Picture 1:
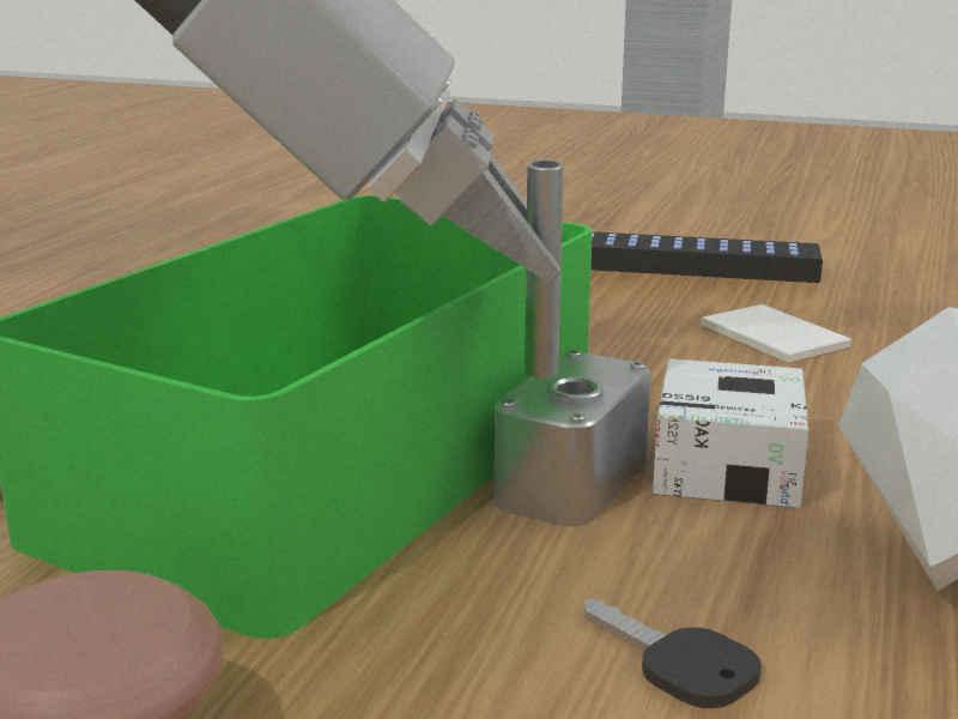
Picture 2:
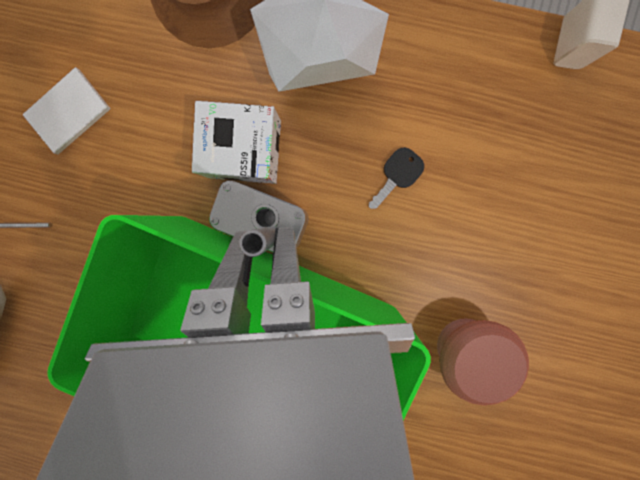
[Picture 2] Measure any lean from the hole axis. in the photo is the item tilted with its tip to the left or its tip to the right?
left

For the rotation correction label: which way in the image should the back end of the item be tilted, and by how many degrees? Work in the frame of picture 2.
Left, 3°

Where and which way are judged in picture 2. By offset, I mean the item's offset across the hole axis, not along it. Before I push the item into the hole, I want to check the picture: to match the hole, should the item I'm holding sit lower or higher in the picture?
higher

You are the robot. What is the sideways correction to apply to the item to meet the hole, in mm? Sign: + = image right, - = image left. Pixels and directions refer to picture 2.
-8.6 mm

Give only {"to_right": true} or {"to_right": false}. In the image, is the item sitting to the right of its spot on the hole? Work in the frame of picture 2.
{"to_right": true}
